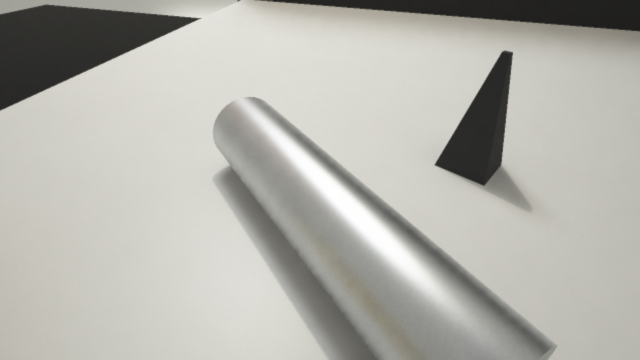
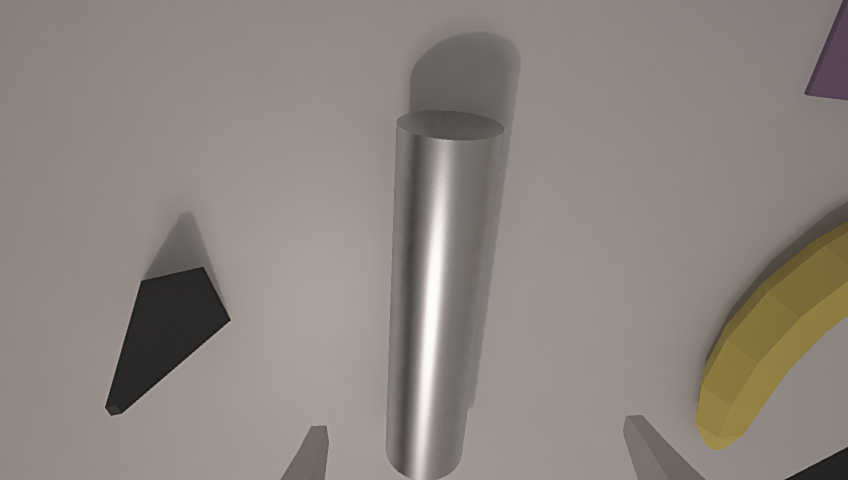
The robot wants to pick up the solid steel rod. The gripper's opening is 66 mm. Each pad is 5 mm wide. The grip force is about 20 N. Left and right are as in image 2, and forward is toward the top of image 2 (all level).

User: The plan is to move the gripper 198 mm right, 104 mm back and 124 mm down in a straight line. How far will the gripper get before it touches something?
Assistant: About 227 mm
